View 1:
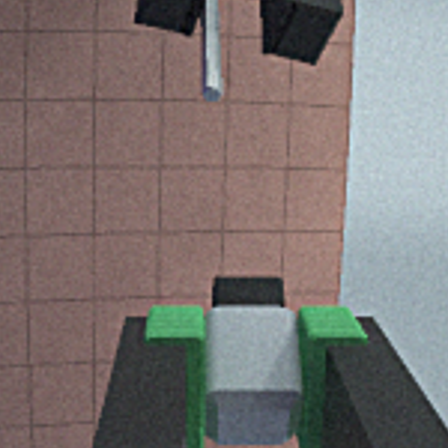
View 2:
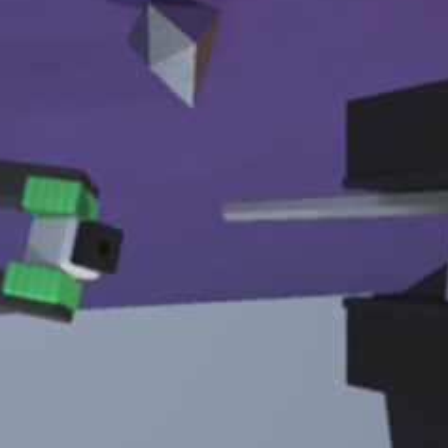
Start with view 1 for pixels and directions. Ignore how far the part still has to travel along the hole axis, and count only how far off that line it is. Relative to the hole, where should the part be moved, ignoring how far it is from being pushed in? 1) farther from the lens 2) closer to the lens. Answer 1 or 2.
1
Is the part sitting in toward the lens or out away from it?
in
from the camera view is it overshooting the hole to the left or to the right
to the left
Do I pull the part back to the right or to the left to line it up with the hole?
right
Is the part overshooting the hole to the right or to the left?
left
